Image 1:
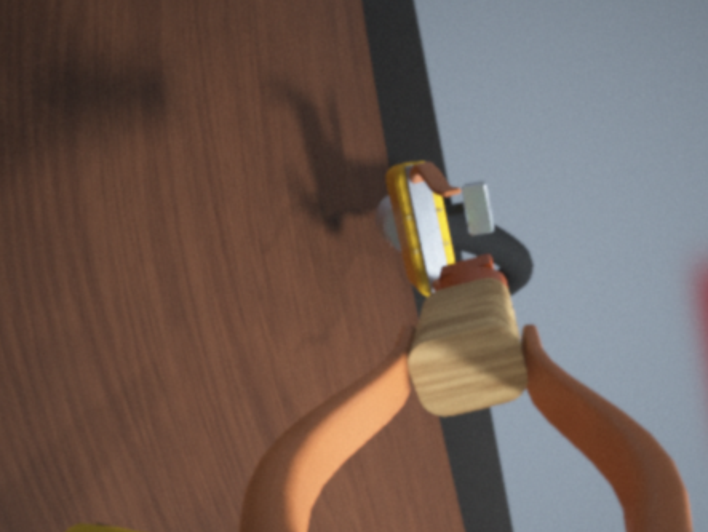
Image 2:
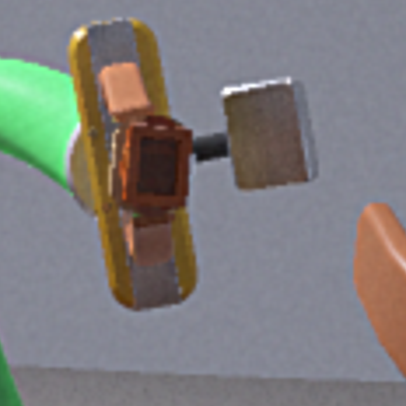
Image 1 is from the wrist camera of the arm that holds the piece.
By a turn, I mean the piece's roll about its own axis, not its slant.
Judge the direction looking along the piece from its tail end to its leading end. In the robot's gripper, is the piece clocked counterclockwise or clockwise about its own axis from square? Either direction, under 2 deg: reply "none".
Counterclockwise
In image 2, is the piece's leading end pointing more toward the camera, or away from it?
Toward
